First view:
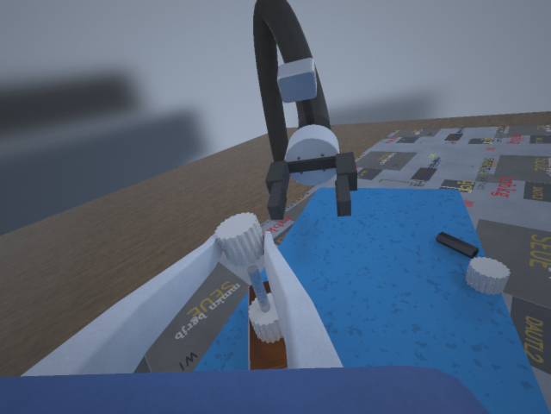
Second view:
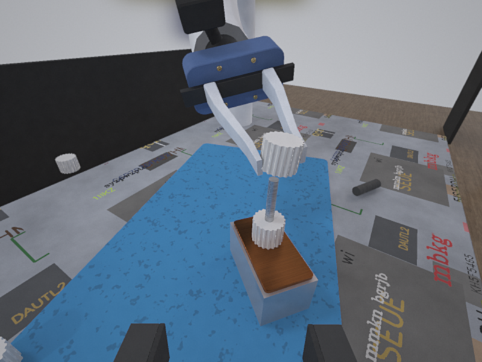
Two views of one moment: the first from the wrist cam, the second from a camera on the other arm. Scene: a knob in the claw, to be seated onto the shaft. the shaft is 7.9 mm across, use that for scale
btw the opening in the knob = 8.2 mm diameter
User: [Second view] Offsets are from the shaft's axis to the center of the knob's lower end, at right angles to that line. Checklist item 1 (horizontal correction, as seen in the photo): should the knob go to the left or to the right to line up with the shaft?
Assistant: Left
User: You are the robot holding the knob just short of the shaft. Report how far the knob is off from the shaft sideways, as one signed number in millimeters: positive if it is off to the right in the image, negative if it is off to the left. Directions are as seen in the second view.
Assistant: +1.8 mm
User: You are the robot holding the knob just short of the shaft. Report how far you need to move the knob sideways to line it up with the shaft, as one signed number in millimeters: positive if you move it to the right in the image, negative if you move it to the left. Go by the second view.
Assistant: -1.8 mm
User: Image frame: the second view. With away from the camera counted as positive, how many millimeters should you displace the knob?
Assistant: 3.6 mm
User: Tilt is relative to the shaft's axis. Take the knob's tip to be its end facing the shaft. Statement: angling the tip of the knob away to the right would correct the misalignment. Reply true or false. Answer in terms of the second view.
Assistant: true
